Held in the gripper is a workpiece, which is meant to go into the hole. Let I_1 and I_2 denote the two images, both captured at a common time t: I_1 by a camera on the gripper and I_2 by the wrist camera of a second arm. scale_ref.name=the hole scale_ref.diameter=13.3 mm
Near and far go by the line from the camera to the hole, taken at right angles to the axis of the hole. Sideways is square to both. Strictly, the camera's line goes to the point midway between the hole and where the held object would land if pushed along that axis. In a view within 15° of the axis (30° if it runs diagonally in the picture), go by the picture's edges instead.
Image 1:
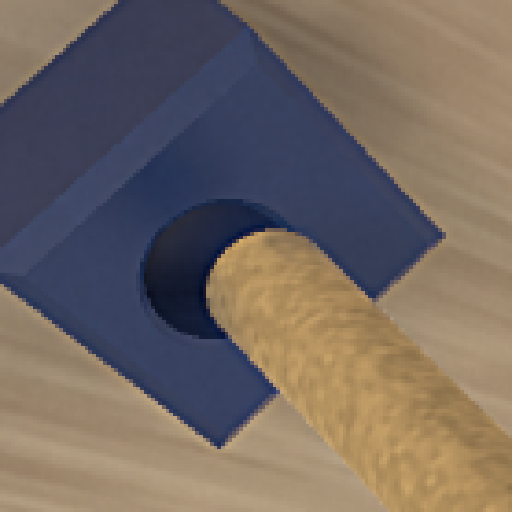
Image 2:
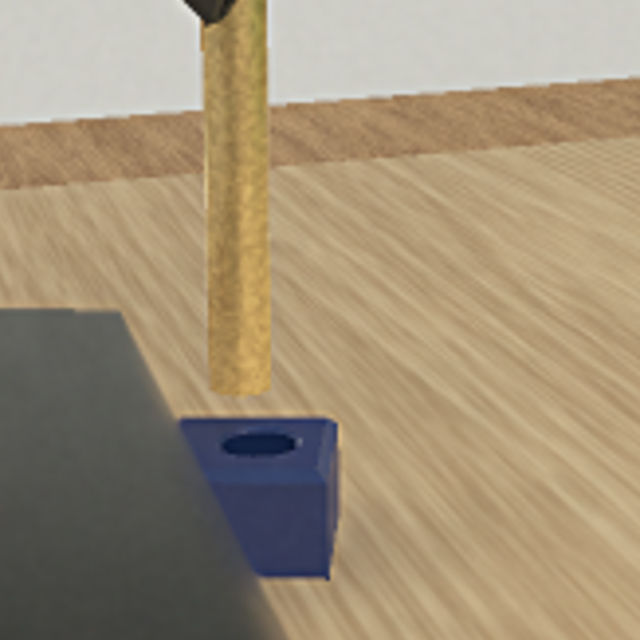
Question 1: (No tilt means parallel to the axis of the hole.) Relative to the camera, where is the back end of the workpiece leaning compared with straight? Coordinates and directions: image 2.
Away from the camera
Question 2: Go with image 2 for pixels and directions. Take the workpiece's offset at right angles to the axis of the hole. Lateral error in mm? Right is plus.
-2.8 mm
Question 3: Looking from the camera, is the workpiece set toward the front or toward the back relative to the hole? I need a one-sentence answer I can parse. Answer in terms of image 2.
It is set toward the front.
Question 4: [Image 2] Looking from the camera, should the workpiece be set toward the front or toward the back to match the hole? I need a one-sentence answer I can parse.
It should be set toward the back.
